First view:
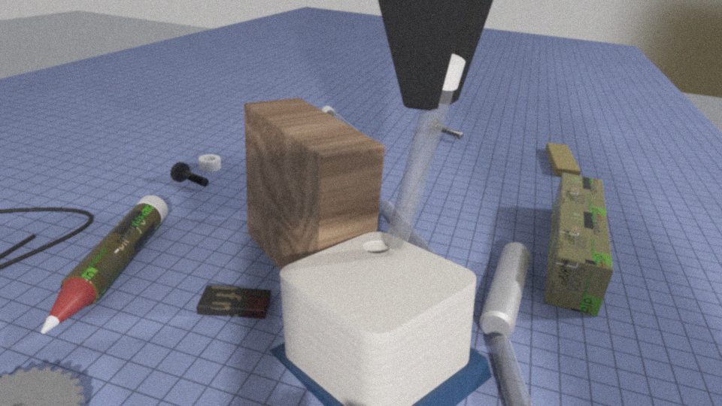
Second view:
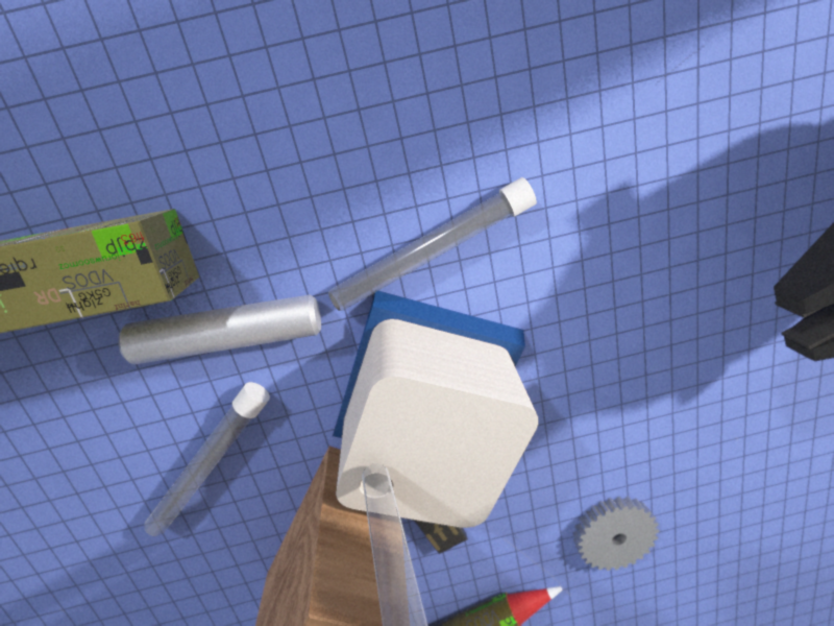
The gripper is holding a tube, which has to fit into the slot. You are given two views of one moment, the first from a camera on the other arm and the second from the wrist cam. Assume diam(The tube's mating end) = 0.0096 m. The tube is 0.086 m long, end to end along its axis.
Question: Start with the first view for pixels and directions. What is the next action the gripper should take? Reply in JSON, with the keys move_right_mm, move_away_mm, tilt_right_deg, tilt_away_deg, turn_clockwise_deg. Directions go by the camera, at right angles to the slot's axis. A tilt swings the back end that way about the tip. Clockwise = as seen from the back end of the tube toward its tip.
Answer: {"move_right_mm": -8.6, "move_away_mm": 4.3, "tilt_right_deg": -11, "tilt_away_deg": 14, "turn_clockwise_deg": 0}
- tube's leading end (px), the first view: [395, 243]
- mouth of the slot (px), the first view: [376, 246]
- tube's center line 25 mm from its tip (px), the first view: [408, 199]
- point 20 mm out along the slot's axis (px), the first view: [376, 206]
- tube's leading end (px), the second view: [375, 474]
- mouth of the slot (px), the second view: [376, 485]
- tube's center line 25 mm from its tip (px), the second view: [383, 517]
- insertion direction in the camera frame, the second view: [-0.07, -0.45, 0.89]
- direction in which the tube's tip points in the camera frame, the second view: [-0.19, -0.18, 0.97]
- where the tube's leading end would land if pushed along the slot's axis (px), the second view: [375, 466]
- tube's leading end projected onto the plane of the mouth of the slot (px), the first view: [395, 251]

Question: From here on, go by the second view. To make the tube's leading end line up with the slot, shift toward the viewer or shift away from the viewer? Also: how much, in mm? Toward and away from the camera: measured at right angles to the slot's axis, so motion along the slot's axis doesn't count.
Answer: 9.6 mm away

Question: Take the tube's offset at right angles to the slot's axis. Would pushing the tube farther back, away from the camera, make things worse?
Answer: No
